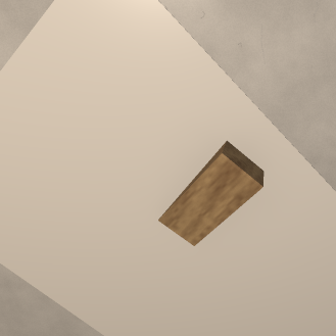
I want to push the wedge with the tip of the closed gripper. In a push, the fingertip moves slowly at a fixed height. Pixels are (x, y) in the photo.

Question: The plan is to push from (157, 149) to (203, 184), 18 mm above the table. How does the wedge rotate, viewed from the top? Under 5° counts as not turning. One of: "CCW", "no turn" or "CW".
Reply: no turn
